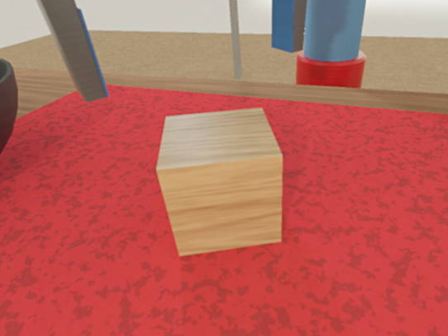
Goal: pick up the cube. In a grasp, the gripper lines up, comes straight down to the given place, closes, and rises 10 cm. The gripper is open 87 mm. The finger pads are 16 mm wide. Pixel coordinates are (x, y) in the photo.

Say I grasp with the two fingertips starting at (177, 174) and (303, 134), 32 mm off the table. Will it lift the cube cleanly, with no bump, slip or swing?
No
